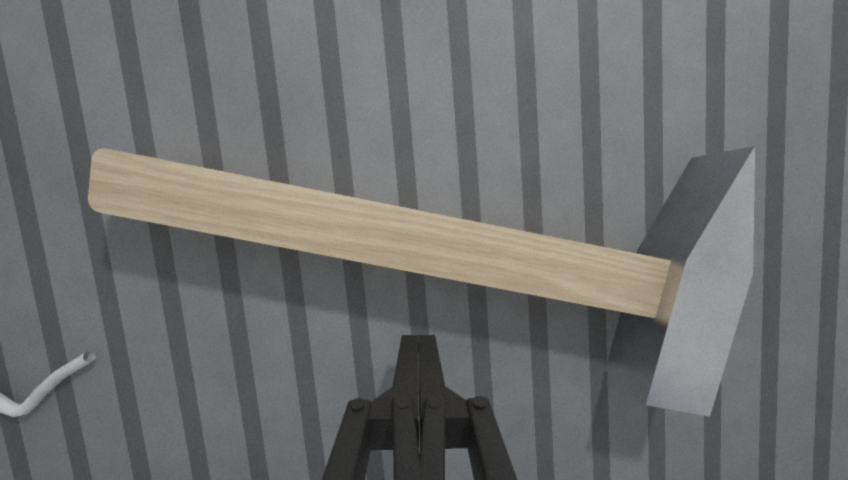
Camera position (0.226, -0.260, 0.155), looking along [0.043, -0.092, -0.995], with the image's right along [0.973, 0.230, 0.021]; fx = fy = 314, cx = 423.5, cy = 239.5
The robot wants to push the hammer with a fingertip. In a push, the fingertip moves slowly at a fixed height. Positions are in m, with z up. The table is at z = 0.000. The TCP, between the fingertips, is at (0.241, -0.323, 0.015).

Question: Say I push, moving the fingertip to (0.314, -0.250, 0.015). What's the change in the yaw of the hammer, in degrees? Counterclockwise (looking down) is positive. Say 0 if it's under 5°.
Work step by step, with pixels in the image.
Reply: The push goes from (418, 347) to (610, 231).
In the image, it goes mostly right.
The center of mass is at (642, 291).
The push's line passes above the center of mass.
Pushing right, above the center of mass, turns it clockwise.
Answer: -42

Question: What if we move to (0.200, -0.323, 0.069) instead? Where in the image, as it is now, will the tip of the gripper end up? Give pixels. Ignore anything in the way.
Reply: (278, 398)

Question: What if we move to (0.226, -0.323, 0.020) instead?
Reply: (384, 345)
